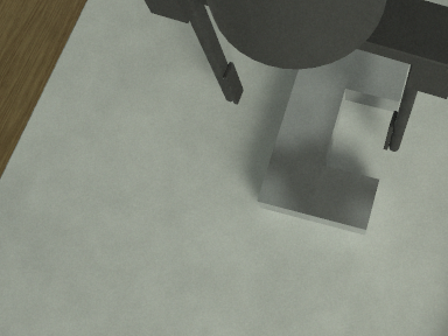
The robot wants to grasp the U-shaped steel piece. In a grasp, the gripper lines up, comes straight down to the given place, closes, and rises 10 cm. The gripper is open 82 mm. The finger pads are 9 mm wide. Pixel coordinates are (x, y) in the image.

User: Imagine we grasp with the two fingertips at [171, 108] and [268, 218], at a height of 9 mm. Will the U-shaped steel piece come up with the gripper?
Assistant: No.
